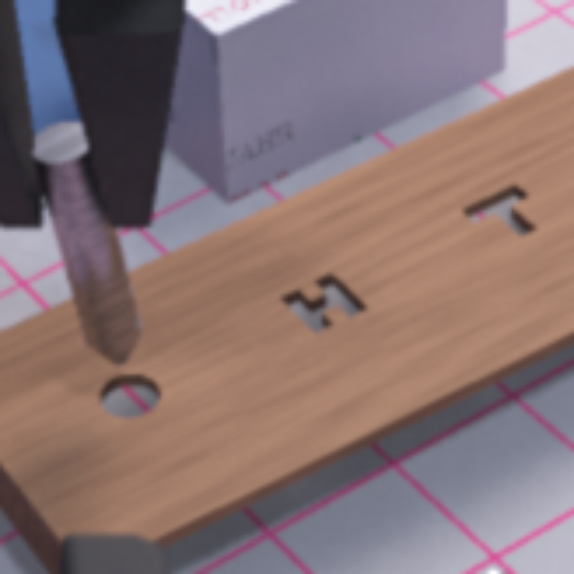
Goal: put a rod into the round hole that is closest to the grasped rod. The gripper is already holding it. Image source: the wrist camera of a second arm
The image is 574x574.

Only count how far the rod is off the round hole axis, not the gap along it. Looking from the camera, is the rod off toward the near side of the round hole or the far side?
Near side
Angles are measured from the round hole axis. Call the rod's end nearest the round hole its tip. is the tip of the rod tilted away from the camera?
no
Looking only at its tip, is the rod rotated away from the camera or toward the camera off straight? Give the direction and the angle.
Toward the camera, 2°
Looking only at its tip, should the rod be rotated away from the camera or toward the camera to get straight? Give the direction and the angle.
Away from the camera, 2°
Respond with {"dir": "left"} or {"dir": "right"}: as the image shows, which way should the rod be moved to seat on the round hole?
{"dir": "right"}
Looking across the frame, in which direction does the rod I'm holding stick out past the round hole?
To the left.
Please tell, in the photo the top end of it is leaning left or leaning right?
left
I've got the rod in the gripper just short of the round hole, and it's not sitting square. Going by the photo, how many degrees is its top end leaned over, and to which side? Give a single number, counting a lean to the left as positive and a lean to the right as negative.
6°
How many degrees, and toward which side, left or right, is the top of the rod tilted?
6 degrees, left
